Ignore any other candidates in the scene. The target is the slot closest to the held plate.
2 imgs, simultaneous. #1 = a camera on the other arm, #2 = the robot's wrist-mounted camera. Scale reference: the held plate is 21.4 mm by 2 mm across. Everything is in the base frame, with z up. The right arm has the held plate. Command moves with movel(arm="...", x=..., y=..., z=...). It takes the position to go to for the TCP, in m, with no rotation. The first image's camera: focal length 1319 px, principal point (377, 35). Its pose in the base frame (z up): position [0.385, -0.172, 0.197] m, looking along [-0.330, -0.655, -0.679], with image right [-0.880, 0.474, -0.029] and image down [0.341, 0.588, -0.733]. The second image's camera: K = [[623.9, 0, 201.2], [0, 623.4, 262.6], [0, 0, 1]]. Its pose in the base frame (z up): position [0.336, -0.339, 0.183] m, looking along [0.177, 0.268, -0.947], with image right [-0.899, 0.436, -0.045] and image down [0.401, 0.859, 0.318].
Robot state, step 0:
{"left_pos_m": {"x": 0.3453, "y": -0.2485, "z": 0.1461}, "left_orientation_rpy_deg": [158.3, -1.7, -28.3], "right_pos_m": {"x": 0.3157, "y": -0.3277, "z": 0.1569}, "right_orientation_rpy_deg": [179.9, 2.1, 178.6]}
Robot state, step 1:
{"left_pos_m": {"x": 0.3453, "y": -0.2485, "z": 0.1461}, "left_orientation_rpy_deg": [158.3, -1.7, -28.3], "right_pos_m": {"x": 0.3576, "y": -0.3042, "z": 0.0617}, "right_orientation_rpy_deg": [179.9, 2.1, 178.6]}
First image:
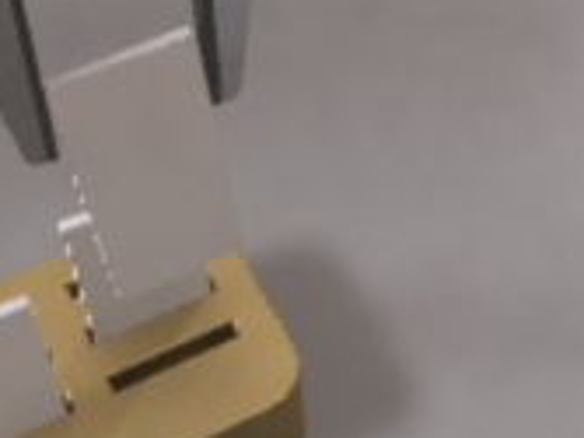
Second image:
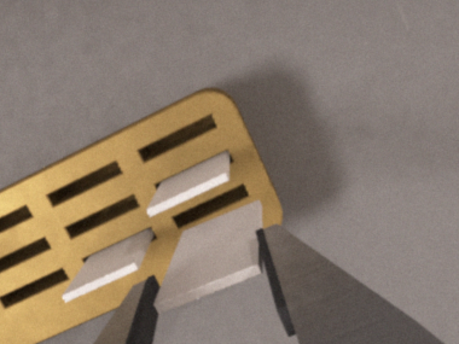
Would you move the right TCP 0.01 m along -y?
movel(arm="right", x=0.3576, y=-0.3142, z=0.0617)
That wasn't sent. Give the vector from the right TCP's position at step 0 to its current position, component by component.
{"x": 0.0419, "y": 0.0235, "z": -0.0952}
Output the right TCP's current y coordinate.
-0.3042
